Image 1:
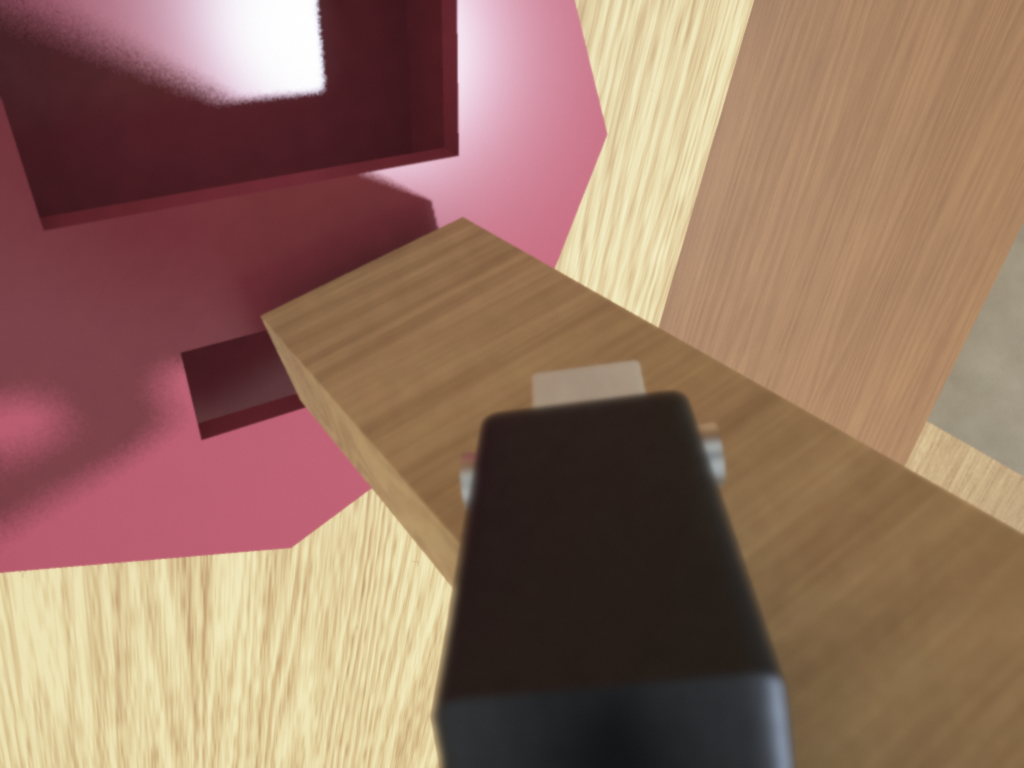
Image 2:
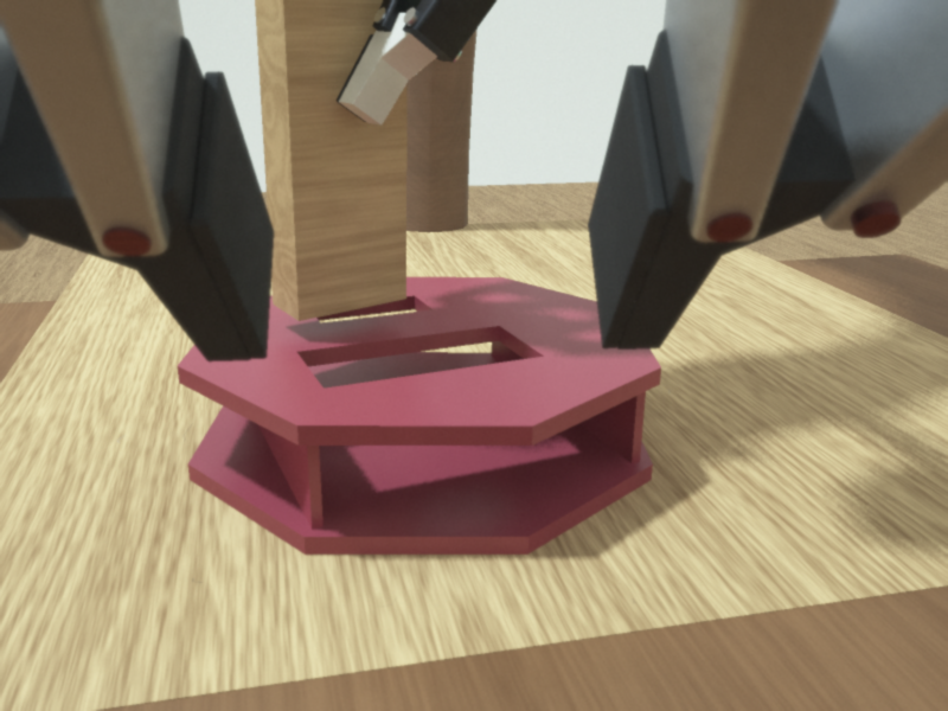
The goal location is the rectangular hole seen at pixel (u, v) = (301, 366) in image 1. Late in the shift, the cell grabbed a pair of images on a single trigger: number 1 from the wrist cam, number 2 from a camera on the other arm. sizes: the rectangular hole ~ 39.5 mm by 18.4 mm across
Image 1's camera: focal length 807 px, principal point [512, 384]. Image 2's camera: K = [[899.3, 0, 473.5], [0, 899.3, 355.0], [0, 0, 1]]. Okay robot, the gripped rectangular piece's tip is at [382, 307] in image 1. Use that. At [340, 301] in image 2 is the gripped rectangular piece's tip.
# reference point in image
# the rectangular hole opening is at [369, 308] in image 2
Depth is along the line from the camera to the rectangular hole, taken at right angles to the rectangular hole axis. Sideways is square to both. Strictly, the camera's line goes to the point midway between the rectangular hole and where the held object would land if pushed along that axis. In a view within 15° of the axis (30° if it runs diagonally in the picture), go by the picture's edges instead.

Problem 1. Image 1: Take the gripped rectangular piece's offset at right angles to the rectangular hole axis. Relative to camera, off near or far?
Near
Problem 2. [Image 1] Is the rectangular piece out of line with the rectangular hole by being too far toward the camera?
Yes
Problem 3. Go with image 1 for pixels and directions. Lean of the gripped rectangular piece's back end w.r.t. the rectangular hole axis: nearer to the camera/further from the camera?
nearer
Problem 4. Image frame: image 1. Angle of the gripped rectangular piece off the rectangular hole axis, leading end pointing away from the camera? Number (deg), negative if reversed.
3
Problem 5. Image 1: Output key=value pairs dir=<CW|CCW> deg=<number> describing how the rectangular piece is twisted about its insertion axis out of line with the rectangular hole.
dir=CCW deg=13
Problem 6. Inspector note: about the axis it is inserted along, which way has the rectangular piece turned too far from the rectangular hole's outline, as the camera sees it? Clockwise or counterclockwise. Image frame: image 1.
counterclockwise
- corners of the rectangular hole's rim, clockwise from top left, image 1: [180, 352], [396, 296], [401, 377], [201, 440]
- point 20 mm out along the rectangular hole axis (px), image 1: [345, 422]
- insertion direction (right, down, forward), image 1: [-0.55, -0.48, 0.69]
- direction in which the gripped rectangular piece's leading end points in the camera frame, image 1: [-0.55, -0.43, 0.71]
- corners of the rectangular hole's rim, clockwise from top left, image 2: [307, 307], [414, 295], [432, 309], [320, 322]
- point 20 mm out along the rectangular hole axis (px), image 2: [368, 251]
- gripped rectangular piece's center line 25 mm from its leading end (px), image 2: [338, 226]
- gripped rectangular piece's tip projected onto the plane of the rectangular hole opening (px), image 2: [341, 322]
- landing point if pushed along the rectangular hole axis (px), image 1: [364, 290]
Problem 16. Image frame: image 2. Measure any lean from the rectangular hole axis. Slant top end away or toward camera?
away
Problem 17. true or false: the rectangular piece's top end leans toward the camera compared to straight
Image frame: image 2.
true
